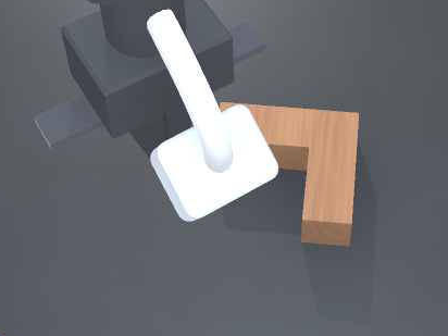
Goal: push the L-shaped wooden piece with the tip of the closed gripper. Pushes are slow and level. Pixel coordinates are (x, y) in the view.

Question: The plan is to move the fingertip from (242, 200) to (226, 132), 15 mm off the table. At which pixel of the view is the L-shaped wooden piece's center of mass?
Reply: (302, 159)

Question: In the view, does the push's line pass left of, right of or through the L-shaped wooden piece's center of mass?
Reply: Left of it

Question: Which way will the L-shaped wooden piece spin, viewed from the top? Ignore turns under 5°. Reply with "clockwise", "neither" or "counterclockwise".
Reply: clockwise
